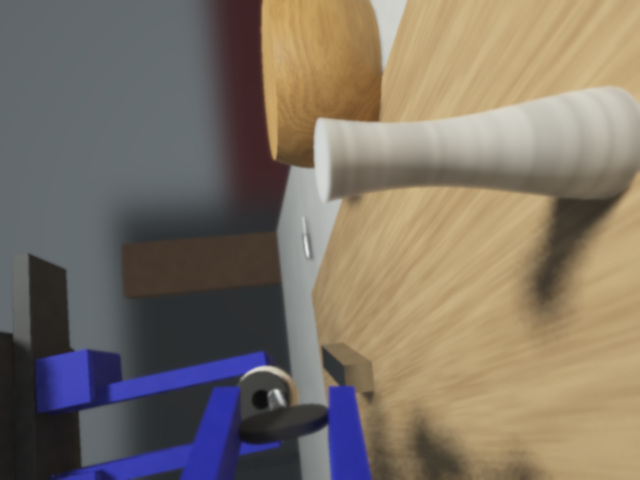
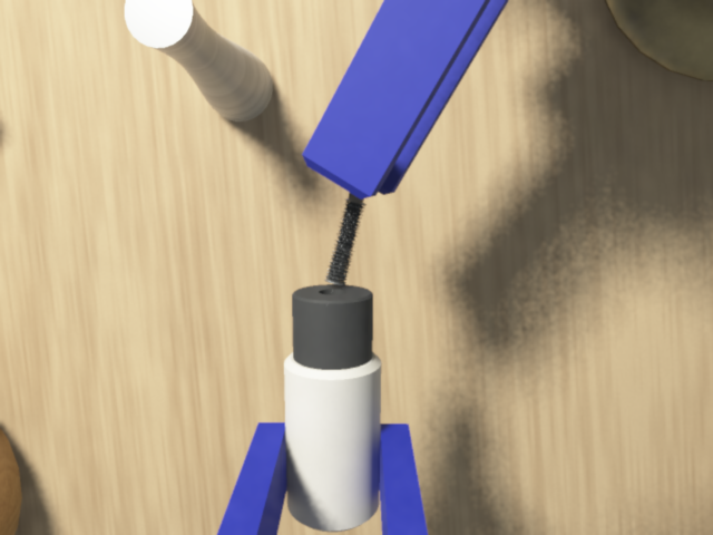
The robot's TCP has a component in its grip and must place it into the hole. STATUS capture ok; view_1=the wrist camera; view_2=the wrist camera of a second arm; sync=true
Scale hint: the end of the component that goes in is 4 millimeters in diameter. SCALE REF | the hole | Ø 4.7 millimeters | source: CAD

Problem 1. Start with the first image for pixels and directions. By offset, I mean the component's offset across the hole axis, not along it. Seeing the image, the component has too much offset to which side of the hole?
The right

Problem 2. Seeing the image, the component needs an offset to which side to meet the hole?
The left

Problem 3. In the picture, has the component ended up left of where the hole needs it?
No

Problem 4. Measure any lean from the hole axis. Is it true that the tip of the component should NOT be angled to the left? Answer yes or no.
yes

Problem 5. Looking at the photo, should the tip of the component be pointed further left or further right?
It should be pointed further right.

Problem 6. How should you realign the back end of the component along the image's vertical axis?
Tilt it up

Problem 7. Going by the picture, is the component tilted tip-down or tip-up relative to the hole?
tip-up
